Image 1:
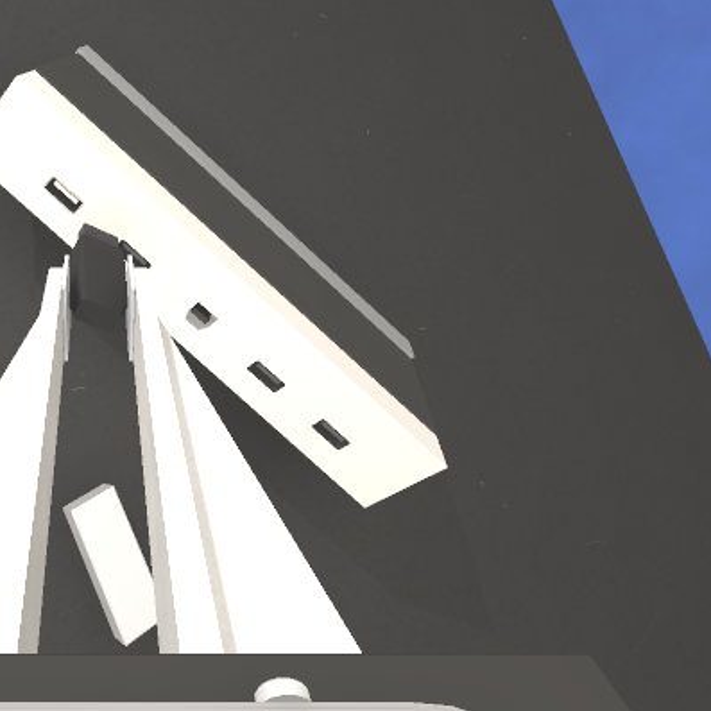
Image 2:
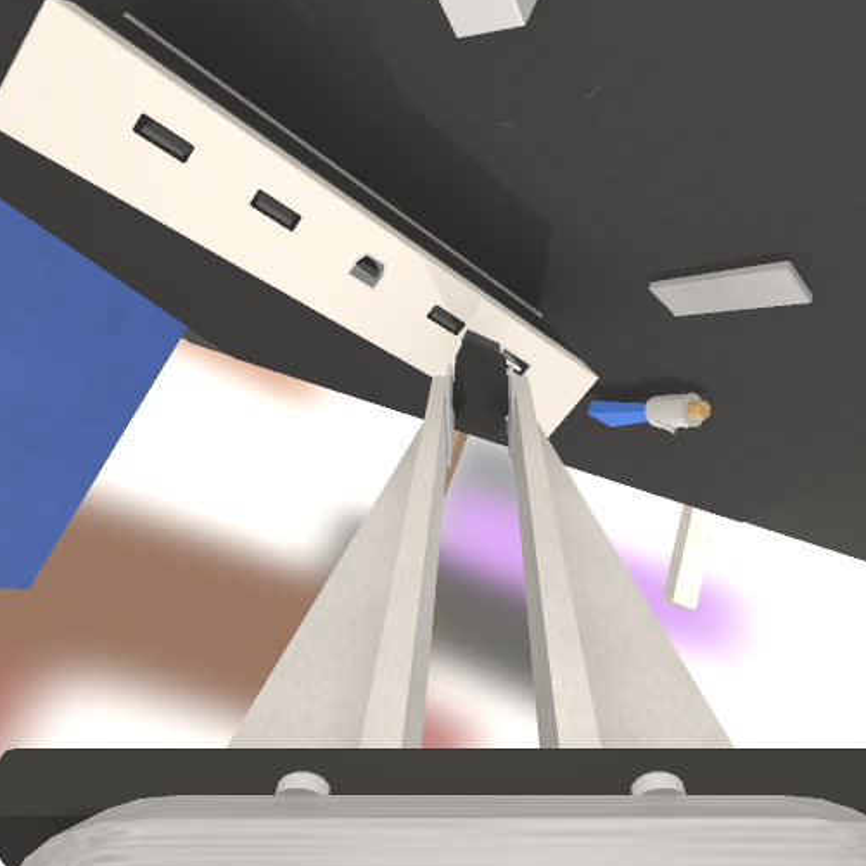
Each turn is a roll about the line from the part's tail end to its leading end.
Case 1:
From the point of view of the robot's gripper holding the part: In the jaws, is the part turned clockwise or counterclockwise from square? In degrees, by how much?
Clockwise, 26°
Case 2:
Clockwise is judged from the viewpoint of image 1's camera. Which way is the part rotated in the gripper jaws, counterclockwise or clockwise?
Clockwise
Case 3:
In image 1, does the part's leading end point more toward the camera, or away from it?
Away
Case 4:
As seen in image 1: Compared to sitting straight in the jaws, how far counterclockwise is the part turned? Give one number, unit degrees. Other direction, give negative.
-26
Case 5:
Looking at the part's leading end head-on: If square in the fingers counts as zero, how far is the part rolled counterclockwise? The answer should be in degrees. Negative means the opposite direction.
26
